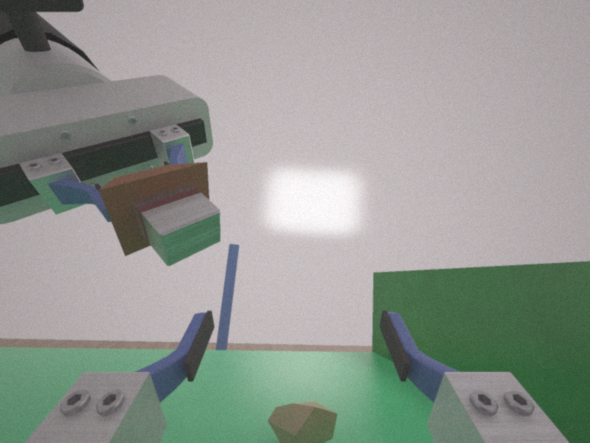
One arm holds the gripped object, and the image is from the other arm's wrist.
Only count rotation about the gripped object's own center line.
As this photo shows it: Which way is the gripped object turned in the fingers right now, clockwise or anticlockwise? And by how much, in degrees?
6° clockwise
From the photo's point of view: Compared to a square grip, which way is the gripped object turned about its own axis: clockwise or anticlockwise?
Clockwise
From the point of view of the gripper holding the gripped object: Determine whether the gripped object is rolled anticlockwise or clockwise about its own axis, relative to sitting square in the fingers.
Anticlockwise
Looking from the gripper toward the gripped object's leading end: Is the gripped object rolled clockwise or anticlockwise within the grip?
Anticlockwise
